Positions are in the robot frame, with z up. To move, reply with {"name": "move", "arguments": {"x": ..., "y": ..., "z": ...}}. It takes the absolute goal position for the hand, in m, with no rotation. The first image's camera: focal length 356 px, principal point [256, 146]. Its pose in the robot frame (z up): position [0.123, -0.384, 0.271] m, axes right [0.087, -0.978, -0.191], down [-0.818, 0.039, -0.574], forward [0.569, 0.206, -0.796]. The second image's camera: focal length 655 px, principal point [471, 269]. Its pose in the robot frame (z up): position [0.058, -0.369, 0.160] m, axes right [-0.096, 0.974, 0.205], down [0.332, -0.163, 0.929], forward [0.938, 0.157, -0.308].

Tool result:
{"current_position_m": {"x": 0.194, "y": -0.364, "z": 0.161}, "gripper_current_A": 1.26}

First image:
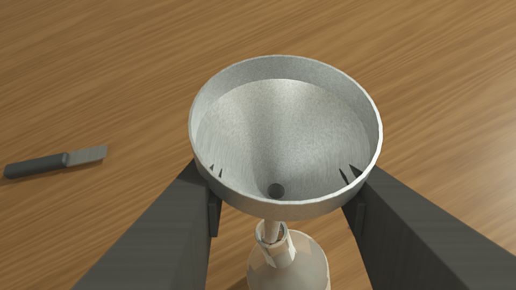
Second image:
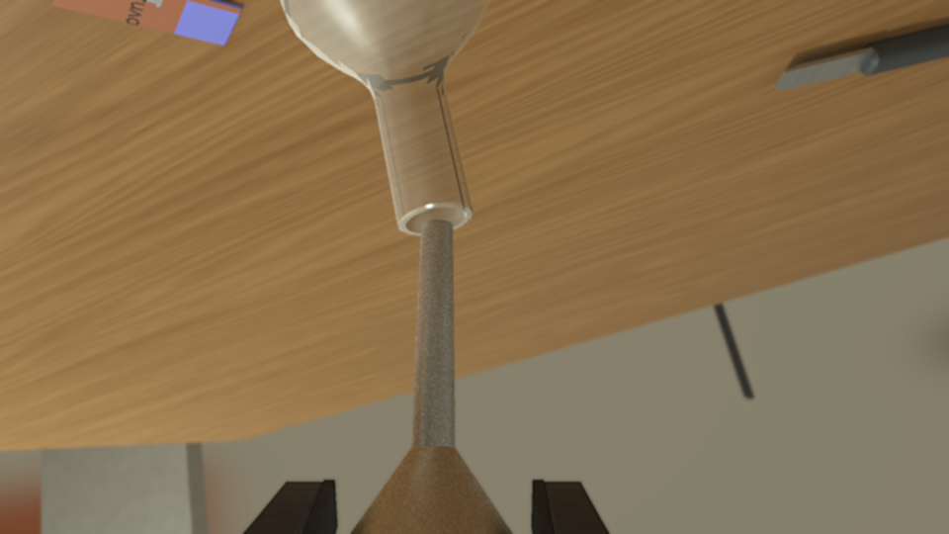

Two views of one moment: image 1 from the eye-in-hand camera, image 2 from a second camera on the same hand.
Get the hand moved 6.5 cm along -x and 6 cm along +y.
{"name": "move", "arguments": {"x": 0.129, "y": -0.304, "z": 0.161}}

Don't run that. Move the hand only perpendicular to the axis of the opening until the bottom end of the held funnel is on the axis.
{"name": "move", "arguments": {"x": 0.198, "y": -0.364, "z": 0.161}}
